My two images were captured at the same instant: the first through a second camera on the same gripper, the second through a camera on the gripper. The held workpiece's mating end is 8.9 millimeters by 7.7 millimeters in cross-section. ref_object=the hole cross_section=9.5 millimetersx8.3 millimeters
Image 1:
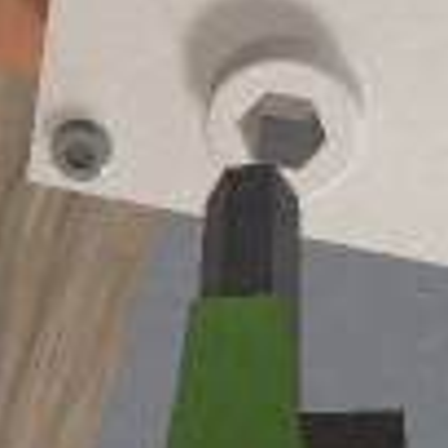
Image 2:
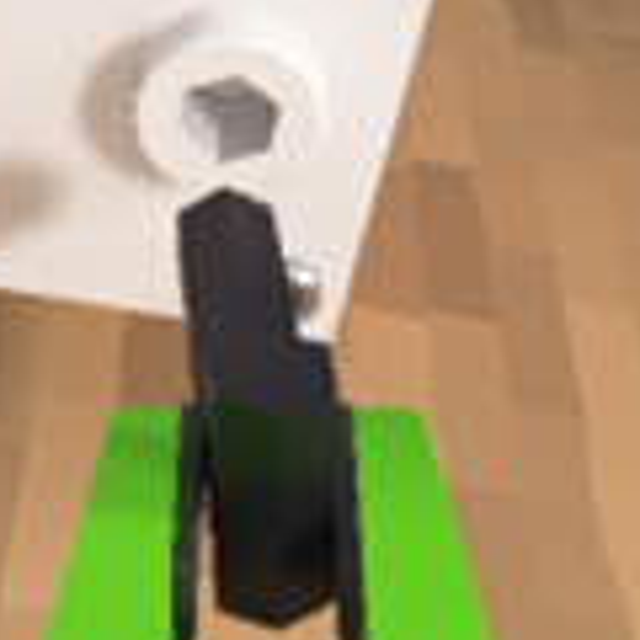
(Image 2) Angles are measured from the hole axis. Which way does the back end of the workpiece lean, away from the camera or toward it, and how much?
Toward the camera, 5 degrees.

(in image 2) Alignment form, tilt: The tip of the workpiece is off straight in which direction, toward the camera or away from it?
The tip is off straight by 5° away from the camera.

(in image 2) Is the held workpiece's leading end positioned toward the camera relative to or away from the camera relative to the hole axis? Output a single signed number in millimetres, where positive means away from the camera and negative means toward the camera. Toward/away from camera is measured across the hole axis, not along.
1.7

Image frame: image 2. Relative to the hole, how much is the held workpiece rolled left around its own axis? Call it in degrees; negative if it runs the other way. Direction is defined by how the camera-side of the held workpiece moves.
12

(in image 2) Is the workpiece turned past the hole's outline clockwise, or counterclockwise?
counterclockwise
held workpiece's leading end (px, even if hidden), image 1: (252, 195)
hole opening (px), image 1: (282, 131)
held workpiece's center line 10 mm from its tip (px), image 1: (250, 262)
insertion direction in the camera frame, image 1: [0.11, -0.39, 0.91]
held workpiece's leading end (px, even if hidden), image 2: (224, 229)
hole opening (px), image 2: (227, 120)
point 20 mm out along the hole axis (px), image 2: (223, 268)
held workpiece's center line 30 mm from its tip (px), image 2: (263, 475)
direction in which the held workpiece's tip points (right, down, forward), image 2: [-0.10, -0.41, 0.90]
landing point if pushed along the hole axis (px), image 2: (227, 137)
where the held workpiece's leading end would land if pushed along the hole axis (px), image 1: (265, 130)
